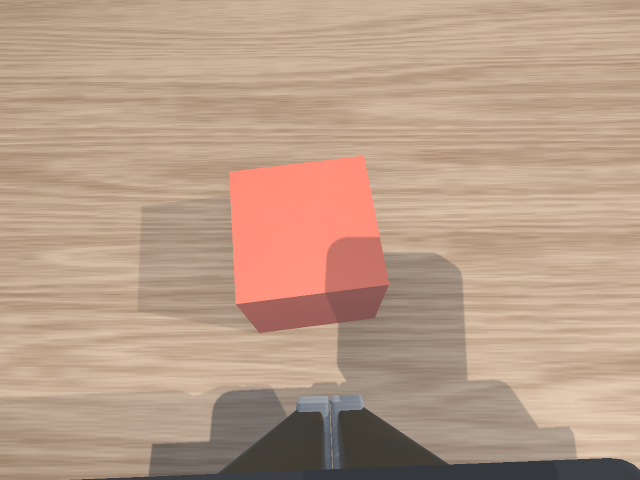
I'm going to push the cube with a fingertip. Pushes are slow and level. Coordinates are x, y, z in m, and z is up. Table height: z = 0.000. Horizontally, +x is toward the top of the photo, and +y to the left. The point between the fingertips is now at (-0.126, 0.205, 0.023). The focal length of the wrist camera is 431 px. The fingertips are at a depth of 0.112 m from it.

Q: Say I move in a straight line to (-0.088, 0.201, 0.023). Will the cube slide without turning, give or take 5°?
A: No.
